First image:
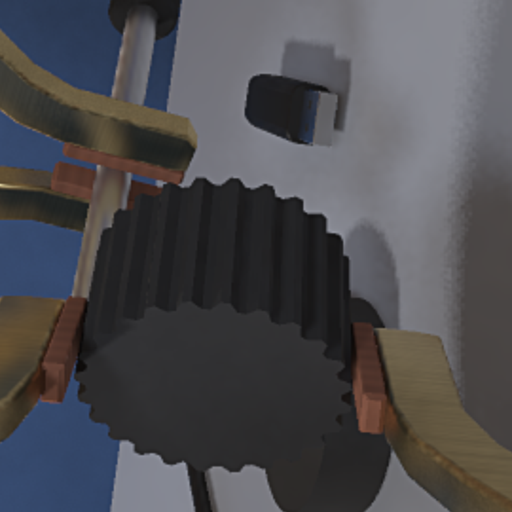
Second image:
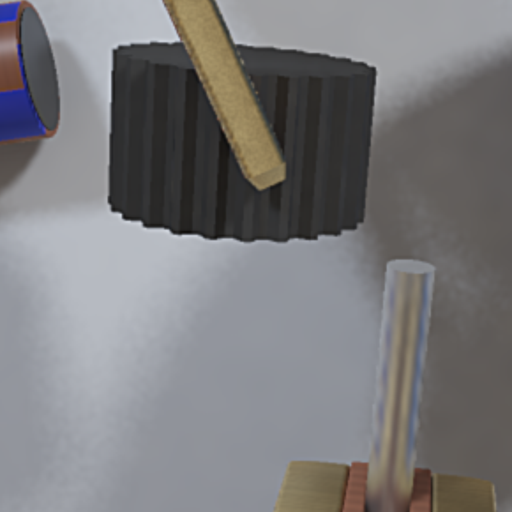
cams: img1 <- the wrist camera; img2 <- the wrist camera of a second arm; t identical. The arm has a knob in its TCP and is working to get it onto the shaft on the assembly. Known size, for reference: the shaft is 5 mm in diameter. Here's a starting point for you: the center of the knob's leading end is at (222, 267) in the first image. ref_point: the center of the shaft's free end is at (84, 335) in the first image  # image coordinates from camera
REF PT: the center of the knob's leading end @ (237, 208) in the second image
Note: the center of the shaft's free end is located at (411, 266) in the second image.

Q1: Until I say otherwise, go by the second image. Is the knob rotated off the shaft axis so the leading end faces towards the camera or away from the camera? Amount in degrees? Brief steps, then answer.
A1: Leading end at (237, 208)
10 mm back along its center line: (243, 120)
If it were straight, that would be at (243, 120)
The difference has a component of 0.0 px away from the camera
At about 1.62 px/mm, that's 0.0 / 1.62 = 0.0 mm
Its tail end leans asin(0.0 / 10) = 0° that way
Answer: 0 deg
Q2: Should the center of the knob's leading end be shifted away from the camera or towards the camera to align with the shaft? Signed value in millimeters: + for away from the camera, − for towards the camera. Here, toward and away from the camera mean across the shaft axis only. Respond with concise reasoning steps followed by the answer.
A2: The second image: leading end at (237, 208), shaft at (411, 266)
The first image: leading end at (222, 267), shaft at (84, 335)
Let g be the gap along the axis, d the offset away from the second image's camera, and s the offset to the right in the second image
s ≈ -19.1 mm
In the second image it looks 4.5 mm out along the axis: 0.96 g + 0.27 d + 0.02 s = 4.5
In the first image it looks 14.0 mm across the axis (right is positive): 1.0 d - 0.06 s = 14.0
Solving: g = 1.5 mm, d = 12.9 mm
Answer: -12.9
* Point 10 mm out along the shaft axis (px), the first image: (71, 404)
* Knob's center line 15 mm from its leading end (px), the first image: (213, 377)
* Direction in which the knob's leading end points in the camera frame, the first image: [0.08, -0.62, 0.78]
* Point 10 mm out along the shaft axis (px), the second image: (420, 171)
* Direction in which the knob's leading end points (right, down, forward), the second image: [-0.09, 0.96, 0.26]
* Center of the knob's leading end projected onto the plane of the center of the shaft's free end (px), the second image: (237, 221)
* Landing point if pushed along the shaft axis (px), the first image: (223, 257)
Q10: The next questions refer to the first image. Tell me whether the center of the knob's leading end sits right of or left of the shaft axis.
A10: Right
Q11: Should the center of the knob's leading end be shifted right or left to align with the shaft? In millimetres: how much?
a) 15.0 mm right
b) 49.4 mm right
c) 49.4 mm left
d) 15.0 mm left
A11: d
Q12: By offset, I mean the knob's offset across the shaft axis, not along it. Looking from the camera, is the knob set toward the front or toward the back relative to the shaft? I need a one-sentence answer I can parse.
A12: It is set toward the front.
